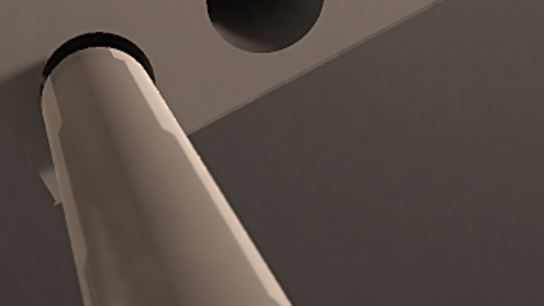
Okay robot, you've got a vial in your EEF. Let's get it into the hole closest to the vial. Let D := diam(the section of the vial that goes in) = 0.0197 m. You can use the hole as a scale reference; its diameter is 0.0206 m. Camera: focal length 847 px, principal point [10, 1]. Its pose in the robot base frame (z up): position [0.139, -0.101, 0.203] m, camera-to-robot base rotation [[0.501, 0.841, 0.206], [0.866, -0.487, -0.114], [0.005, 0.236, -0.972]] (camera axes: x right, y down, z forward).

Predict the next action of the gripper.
Tilt the vial's back end 2° left, pivoting on its tip. Shift the vial 0.7 mm right and 1.2 mm to the near side. Then slide it straight in.

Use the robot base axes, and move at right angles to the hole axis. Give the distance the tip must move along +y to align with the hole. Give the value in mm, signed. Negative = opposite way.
1.0

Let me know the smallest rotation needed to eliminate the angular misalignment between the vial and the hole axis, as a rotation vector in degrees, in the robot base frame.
[2, -1, 0]

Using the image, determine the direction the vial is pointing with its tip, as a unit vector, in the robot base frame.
[-0.02, -0.03, -1.00]

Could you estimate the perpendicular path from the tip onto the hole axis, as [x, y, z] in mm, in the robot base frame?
[-1.0, 1.0, 0.0]

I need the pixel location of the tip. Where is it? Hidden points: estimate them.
[96, 98]

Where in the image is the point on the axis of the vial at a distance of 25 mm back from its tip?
[120, 158]

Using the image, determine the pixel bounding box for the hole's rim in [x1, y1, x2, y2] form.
[40, 32, 155, 141]

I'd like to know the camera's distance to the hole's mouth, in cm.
15.2 cm

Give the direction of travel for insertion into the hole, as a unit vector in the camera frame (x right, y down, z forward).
[0.00, -0.24, 0.97]

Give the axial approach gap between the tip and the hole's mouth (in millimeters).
1.9 mm

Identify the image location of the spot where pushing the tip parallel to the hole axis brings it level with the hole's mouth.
[95, 95]
